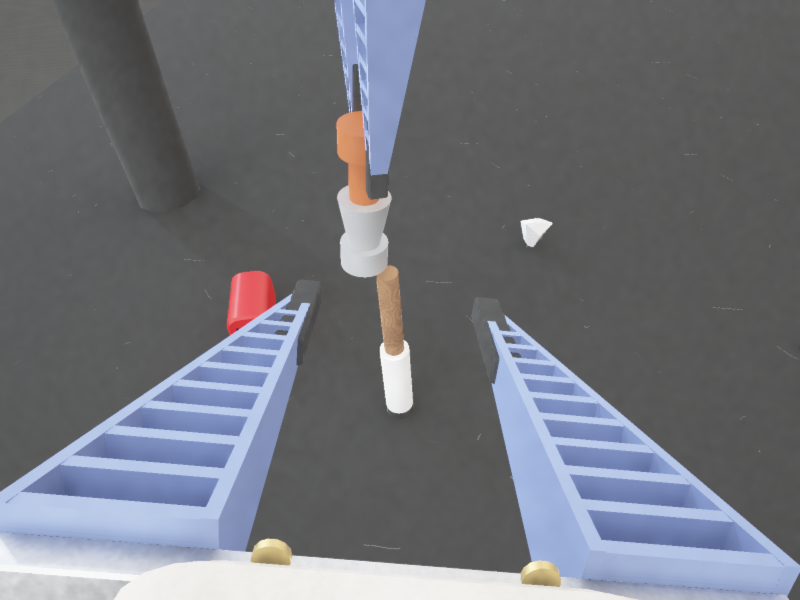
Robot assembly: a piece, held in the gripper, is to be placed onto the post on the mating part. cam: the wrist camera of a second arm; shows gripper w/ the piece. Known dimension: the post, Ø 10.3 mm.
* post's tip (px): (386, 272)
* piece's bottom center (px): (364, 262)
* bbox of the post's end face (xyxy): [375, 265, 398, 280]
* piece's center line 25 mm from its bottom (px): (364, 217)
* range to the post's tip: 26.4 cm
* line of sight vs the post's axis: 48 deg
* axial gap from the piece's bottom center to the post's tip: 1.2 mm
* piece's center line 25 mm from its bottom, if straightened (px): (358, 218)
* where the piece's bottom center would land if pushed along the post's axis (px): (364, 264)

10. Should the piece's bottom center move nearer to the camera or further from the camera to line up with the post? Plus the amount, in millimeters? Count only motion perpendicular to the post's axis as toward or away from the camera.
nearer, 7.4 mm

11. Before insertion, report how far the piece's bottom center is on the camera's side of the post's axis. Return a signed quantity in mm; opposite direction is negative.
-7.4

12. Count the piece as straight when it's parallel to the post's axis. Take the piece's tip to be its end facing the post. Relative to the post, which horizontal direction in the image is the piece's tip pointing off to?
Left

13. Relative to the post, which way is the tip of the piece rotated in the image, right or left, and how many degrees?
Left, 6 degrees
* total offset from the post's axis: 12.2 mm
